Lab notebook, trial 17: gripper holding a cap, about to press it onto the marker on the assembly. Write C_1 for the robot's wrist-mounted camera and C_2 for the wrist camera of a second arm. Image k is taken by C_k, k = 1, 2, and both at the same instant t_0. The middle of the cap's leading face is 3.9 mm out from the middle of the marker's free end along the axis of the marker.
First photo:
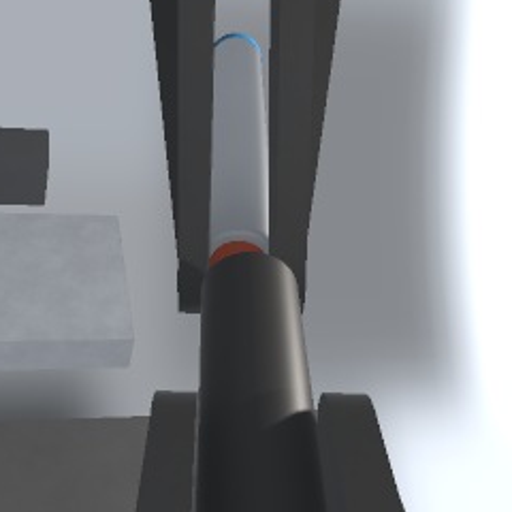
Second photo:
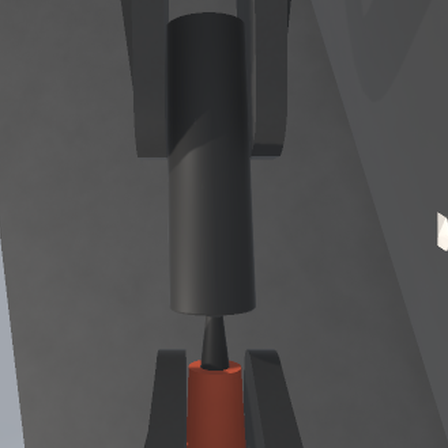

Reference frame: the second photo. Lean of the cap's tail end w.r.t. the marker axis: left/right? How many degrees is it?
left, 1°

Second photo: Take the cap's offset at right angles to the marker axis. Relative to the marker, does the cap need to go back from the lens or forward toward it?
Back from the lens, 15.2 mm.

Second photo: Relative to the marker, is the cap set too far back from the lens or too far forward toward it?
Too far forward toward the lens, 15.2 mm.

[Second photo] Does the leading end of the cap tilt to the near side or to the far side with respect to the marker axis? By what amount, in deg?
near side, 1°
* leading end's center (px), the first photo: (249, 289)
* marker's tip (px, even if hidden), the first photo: (240, 356)
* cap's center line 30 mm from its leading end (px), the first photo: (260, 482)
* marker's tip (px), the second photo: (214, 315)
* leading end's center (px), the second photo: (212, 308)
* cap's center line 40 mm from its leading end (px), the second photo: (206, 56)
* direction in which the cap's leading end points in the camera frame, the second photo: [0.02, 0.98, -0.18]
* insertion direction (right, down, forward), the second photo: [0.00, 0.99, -0.16]
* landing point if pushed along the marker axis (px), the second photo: (212, 335)
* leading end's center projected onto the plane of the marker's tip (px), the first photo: (248, 271)

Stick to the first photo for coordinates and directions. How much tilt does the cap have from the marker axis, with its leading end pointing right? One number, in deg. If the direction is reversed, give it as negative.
-1
